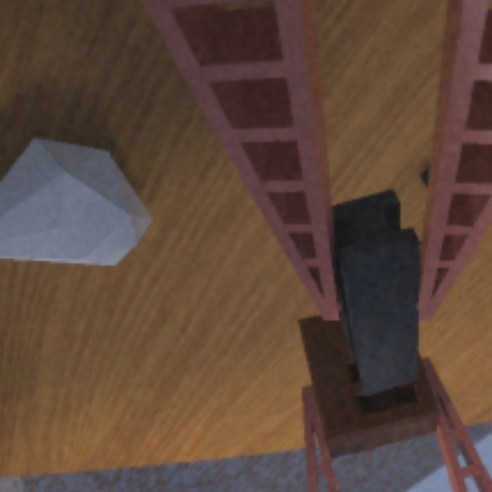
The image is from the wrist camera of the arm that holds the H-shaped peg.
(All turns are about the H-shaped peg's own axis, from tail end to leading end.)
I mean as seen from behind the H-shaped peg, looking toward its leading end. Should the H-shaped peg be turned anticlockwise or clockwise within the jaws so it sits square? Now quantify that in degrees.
clockwise, 19°
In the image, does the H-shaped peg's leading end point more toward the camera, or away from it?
away
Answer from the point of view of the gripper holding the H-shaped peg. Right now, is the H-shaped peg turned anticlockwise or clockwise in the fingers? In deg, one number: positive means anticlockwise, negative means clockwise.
19
